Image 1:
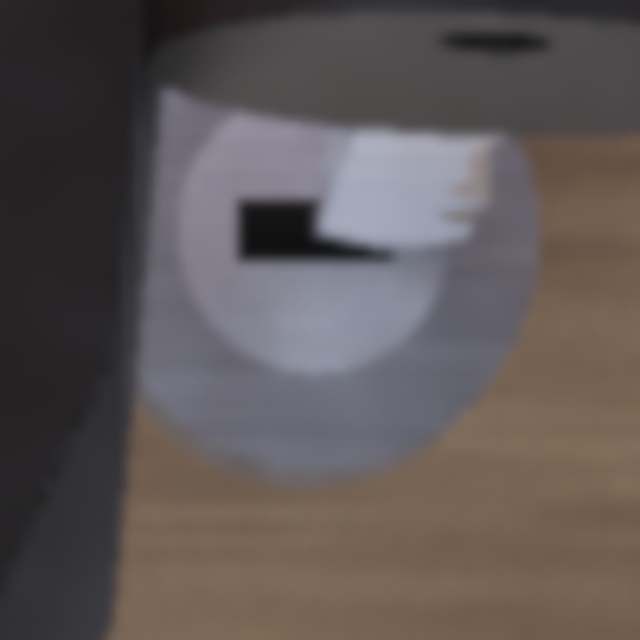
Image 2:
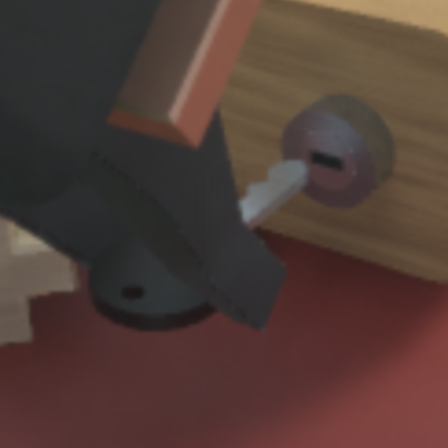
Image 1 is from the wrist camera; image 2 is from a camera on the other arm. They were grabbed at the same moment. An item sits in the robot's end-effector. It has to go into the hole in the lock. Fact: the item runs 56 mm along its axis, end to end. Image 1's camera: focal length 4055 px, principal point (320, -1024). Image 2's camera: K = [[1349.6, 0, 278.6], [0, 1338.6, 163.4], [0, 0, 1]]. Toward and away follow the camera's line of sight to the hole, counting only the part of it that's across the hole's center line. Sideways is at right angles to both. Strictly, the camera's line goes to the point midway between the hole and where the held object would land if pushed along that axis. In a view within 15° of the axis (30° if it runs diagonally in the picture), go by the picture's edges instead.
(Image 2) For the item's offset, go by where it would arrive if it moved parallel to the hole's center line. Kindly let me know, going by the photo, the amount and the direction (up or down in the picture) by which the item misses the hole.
Up, 2.4 mm

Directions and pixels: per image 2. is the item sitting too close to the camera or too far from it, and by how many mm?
too far from the camera, 2.1 mm
